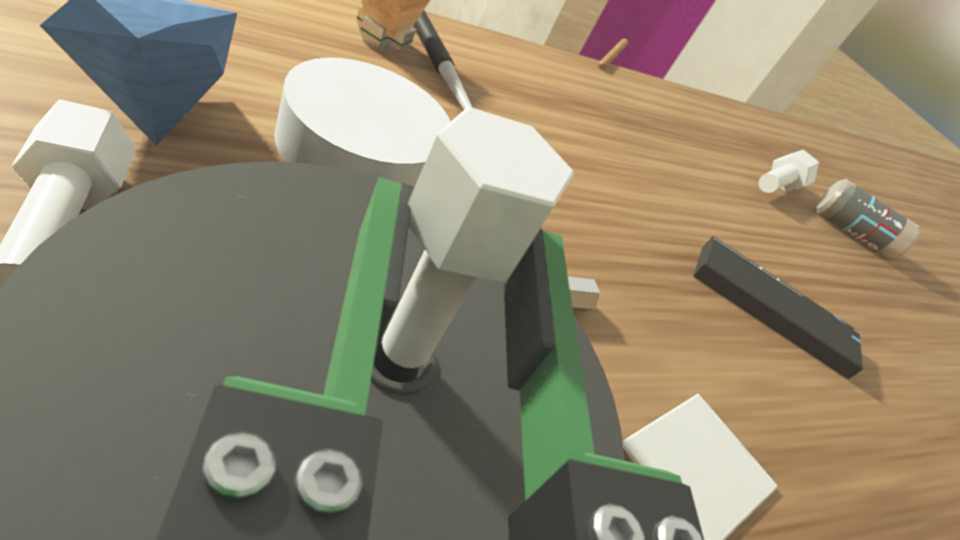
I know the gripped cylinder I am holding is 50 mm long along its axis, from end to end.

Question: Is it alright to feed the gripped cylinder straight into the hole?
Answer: Yes. It's lined up and straight, so guide it straight in.
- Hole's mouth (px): [400, 356]
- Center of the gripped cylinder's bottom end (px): [407, 346]
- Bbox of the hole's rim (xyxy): [374, 335, 425, 379]
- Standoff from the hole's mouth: 3.6 mm
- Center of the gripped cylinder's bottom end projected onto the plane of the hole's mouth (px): [401, 356]
